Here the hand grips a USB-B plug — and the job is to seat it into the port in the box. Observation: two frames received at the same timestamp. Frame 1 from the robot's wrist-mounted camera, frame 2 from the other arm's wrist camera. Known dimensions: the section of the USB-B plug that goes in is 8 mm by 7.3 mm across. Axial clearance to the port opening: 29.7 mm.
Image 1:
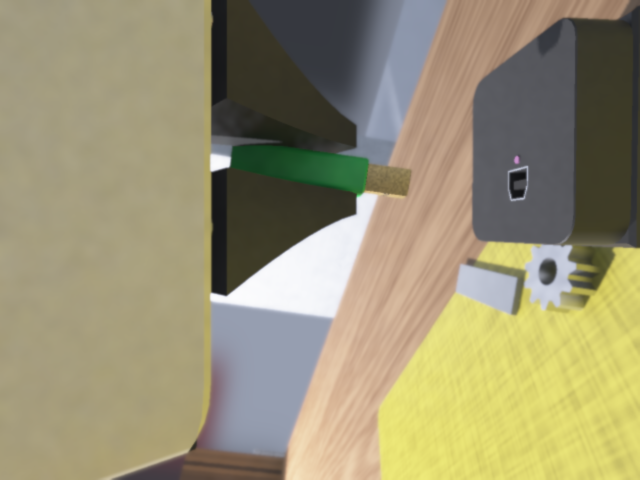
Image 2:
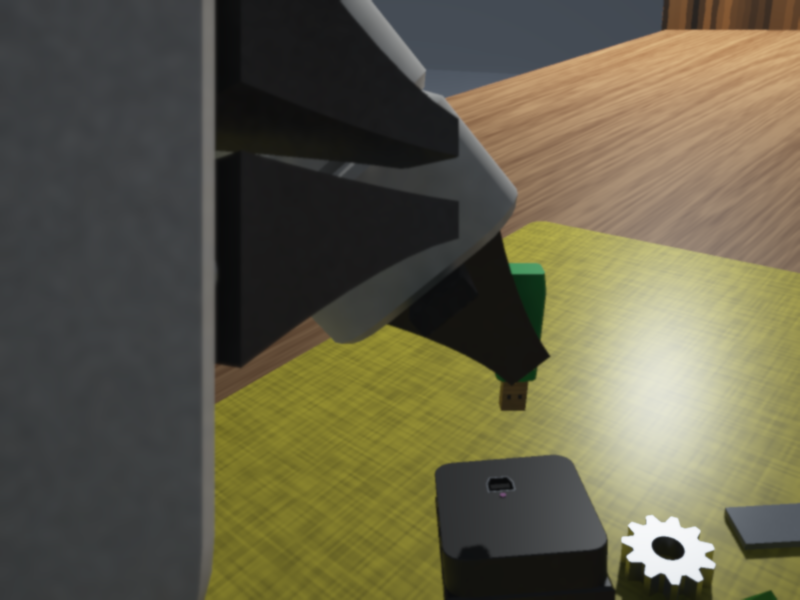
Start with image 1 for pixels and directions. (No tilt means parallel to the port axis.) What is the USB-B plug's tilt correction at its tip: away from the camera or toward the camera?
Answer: The tip needs 7° away from the camera.
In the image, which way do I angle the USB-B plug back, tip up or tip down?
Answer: Tip up
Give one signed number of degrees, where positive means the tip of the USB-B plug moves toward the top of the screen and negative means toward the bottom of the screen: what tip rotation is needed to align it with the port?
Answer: 7
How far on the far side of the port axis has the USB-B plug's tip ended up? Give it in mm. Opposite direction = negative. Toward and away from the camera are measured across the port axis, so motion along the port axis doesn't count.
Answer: 4.8
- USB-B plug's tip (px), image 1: [407, 184]
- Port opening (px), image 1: [517, 184]
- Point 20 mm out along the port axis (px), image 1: [447, 183]
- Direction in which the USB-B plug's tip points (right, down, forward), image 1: [0.99, 0.14, -0.01]
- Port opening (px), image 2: [500, 484]
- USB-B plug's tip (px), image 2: [511, 405]
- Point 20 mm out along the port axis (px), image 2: [497, 432]
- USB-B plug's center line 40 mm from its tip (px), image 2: [522, 295]
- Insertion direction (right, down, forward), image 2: [0.09, 0.95, 0.30]
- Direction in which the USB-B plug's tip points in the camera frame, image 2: [-0.01, 0.90, 0.44]
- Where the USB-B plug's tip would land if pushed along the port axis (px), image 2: [514, 483]
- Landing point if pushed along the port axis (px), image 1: [508, 185]
